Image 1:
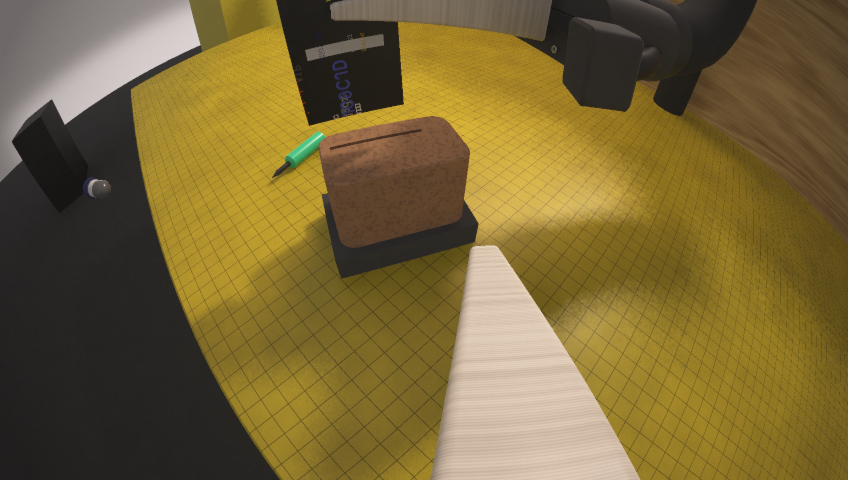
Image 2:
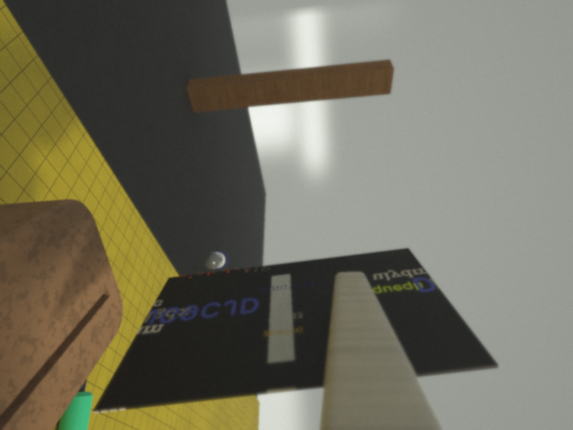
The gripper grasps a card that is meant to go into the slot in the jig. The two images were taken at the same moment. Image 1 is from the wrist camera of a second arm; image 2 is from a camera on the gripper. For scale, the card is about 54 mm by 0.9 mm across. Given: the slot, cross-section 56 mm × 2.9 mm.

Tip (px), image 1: [356, 114]
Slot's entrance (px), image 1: [376, 138]
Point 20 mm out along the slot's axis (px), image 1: [373, 109]
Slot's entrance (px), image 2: [55, 356]
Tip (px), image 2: [140, 328]
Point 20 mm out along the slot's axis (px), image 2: [128, 353]
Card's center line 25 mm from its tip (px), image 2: [226, 318]
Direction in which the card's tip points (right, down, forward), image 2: [-0.99, 0.13, 0.03]
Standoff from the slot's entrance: 18.7 mm
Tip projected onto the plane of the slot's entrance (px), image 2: [77, 331]
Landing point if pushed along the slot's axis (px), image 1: [359, 141]
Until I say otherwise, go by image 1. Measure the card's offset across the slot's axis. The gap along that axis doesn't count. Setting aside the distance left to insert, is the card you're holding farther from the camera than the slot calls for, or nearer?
Nearer
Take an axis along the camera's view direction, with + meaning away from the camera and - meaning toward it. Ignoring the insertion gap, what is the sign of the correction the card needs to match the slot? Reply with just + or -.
+
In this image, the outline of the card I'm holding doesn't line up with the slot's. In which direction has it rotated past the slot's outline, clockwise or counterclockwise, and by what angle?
Clockwise, 2.6°.
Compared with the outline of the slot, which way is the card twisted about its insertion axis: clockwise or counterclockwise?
It's twisted clockwise.
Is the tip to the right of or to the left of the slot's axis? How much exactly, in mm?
9.9 mm left
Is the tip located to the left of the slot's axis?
Yes
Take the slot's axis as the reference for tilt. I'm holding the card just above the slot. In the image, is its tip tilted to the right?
Yes
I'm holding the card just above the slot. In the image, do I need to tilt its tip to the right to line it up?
No
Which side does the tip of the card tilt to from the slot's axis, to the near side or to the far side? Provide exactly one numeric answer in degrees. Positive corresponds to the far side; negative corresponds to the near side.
2.6
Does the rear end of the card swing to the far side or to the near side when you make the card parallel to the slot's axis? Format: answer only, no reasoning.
Far side
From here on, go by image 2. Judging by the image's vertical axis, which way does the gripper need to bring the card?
Down
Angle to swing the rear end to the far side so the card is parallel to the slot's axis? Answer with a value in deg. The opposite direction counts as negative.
-1.0
